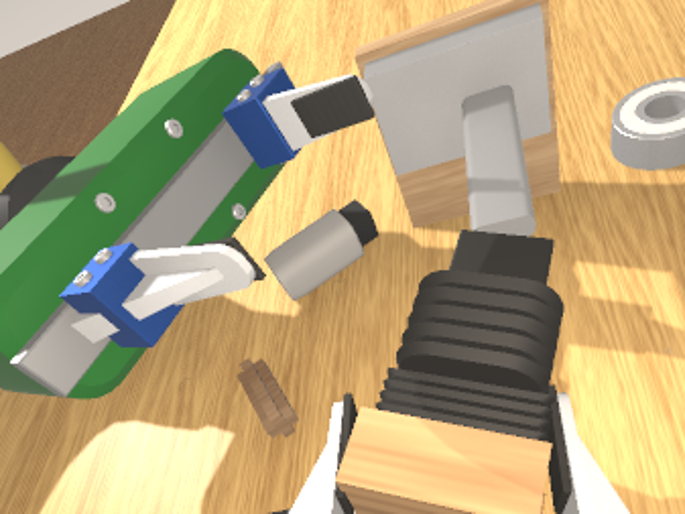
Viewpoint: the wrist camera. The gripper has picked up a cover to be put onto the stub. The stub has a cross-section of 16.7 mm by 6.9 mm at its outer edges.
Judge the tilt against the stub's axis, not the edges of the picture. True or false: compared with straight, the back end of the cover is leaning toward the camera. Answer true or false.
false
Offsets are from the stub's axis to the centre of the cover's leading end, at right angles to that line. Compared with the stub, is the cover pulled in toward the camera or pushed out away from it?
Pulled in
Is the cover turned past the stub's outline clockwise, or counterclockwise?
clockwise
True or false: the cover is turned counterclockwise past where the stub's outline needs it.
False
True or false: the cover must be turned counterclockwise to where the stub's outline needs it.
True
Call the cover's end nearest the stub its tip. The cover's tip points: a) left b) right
b
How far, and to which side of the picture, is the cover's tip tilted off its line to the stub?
16° to the right
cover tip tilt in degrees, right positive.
16
